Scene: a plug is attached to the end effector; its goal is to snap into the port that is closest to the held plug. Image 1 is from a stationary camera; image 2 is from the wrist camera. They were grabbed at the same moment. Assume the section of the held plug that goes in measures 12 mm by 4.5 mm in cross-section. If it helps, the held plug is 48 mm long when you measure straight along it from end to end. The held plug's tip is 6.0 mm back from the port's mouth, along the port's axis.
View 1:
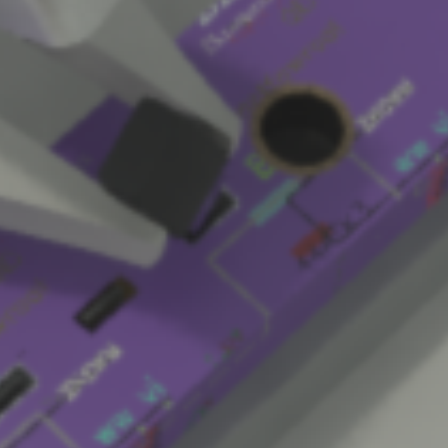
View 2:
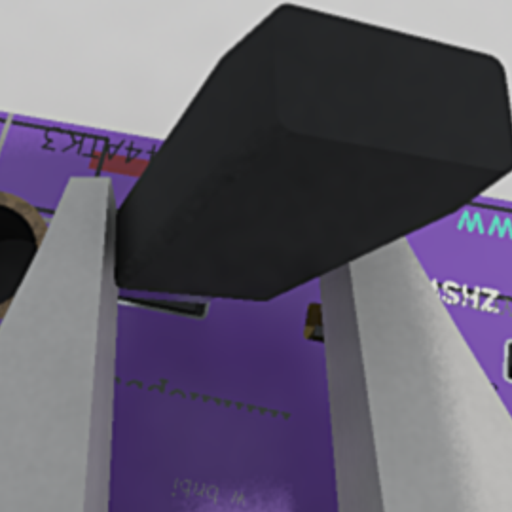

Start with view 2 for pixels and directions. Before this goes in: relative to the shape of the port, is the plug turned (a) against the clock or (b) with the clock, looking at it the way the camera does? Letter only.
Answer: a
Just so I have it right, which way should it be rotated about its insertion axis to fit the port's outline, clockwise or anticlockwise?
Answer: Clockwise
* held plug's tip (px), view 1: [201, 200]
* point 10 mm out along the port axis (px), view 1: [206, 190]
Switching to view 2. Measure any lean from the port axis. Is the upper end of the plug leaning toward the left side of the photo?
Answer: No
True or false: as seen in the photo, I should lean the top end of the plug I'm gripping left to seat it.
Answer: True
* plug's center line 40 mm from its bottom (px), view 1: [149, 155]
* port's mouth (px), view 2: [161, 291]
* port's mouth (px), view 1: [205, 215]
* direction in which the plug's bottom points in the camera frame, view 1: [0.22, 0.17, 0.96]
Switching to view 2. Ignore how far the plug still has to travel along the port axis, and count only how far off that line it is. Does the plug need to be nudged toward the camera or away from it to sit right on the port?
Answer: Away from it
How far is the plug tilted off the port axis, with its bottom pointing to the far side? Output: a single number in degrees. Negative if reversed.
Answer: 8
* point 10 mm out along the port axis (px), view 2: [156, 266]
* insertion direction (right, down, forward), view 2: [0.02, 0.34, 0.94]
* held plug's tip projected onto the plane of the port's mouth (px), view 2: [164, 296]
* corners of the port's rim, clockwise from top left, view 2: [121, 265], [210, 283], [203, 317], [112, 299]
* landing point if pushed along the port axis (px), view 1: [200, 215]
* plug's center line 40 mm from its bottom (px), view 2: [332, 145]
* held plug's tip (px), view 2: [162, 282]
